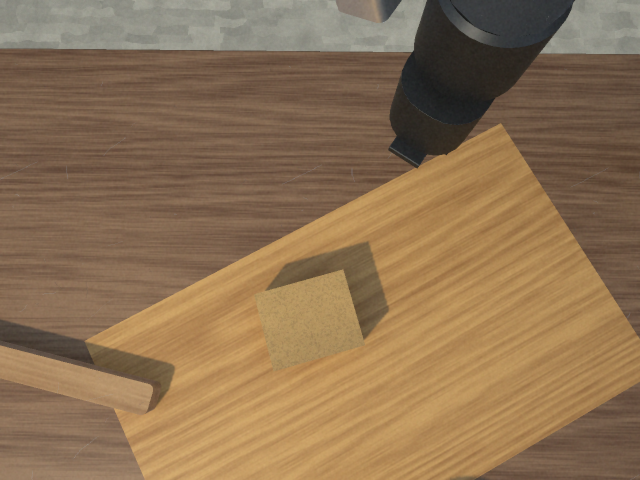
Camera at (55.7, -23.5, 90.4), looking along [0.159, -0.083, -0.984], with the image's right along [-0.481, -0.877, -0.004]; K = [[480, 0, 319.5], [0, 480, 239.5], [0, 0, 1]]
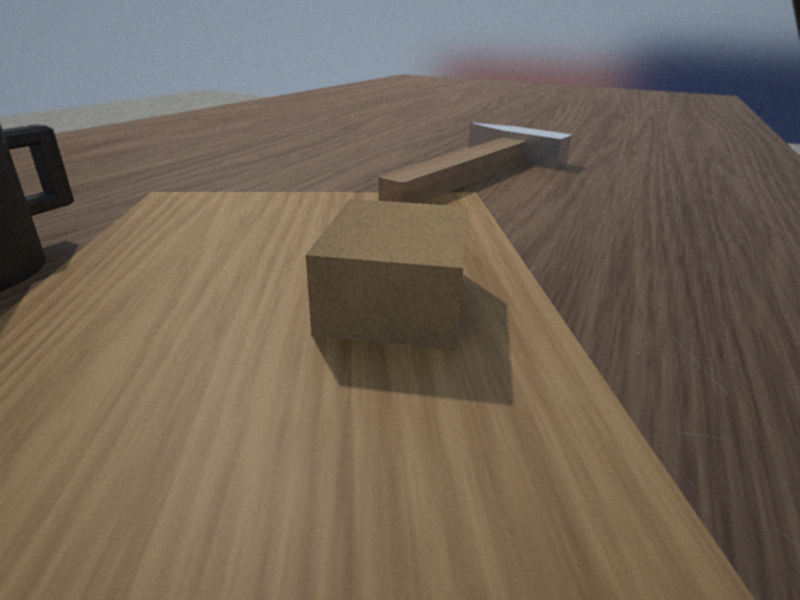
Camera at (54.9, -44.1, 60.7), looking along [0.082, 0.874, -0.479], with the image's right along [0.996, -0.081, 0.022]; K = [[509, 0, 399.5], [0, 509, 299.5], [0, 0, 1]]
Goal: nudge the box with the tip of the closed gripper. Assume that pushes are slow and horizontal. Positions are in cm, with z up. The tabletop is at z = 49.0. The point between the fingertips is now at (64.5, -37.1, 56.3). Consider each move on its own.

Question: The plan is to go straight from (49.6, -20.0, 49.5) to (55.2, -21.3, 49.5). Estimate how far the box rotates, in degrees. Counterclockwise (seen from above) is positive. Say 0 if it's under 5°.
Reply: -15

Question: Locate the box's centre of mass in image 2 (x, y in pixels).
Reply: (396, 266)

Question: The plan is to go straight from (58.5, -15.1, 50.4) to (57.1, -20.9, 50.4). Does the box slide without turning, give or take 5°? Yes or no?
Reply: Yes

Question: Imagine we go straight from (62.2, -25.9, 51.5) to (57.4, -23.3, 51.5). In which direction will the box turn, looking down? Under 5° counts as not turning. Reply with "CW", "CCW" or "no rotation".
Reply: no rotation

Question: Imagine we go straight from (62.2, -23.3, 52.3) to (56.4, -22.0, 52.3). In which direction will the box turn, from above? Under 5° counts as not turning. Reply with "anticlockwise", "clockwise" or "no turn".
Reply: anticlockwise

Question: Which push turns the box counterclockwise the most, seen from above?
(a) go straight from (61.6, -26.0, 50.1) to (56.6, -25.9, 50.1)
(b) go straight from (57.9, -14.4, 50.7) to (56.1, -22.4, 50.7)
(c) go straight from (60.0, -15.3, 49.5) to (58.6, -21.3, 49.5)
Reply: (b)

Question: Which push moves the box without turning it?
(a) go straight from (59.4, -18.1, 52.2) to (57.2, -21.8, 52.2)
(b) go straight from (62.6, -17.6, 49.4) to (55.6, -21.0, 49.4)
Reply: (a)

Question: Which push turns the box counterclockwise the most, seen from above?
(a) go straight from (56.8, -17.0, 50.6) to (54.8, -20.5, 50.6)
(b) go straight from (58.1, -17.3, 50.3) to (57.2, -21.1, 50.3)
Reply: (a)
